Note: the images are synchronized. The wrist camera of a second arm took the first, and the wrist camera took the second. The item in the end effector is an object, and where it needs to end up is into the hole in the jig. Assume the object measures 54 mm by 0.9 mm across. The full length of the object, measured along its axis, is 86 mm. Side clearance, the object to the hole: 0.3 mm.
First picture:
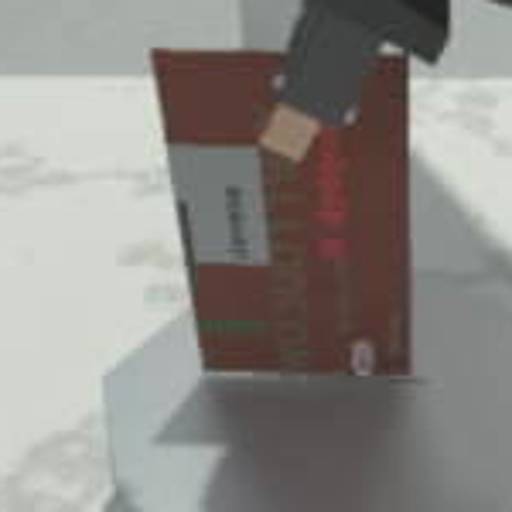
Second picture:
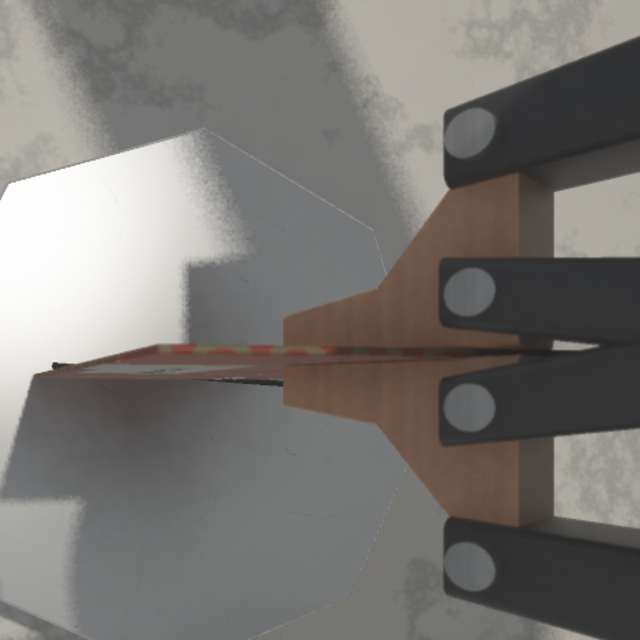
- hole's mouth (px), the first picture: [324, 375]
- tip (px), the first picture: [307, 373]
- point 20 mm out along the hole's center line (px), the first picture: [320, 313]
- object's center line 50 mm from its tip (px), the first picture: [292, 203]
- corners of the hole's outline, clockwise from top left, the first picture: [225, 367], [425, 380], [424, 383], [224, 371]
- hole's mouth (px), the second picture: [172, 374]
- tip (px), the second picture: [155, 377]
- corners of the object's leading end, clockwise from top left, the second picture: [39, 374], [263, 375], [263, 379], [39, 378]
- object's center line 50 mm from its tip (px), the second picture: [257, 367]
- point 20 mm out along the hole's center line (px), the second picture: [206, 371]
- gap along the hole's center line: 1 mm
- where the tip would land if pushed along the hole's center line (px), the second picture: [153, 377]
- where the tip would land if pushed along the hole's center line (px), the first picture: [307, 376]

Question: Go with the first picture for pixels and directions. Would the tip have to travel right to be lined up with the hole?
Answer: yes

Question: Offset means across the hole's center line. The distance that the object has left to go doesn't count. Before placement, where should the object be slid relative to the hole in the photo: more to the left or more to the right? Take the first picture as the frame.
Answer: It should be slid more to the right.

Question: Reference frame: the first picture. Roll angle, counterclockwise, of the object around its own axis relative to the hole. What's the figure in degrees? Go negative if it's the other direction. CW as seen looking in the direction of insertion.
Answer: 4

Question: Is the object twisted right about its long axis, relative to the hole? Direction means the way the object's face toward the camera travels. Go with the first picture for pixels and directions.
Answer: yes

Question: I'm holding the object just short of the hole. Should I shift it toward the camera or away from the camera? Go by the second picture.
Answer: I should shift it away from the camera.
